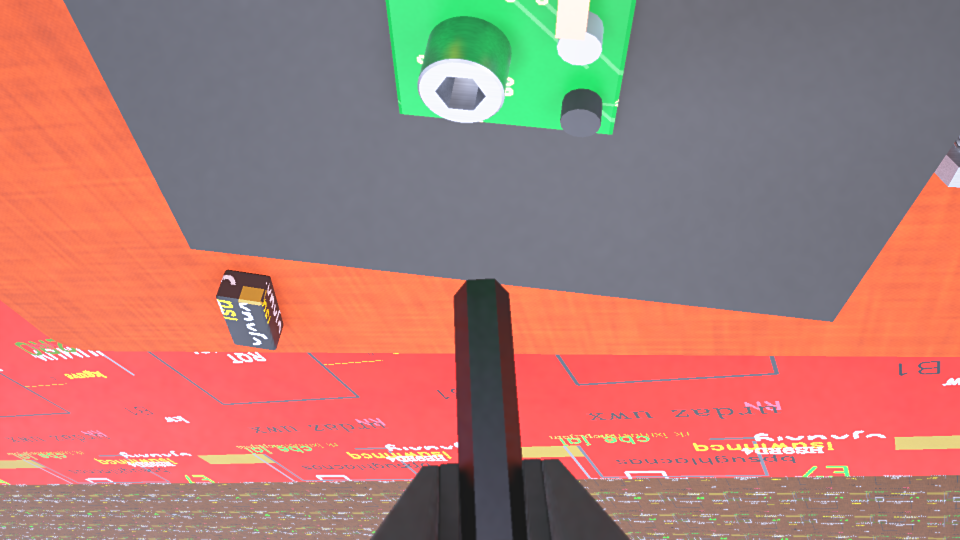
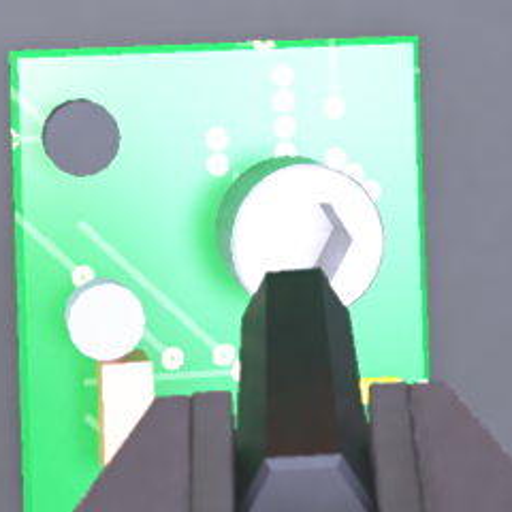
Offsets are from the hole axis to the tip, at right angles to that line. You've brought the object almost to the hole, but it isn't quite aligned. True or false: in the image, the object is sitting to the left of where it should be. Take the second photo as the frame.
True

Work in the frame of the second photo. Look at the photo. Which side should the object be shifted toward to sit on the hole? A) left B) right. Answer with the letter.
B

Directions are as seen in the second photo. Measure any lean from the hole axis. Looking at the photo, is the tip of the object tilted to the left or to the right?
To the right.

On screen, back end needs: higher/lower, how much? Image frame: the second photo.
Higher, 7°
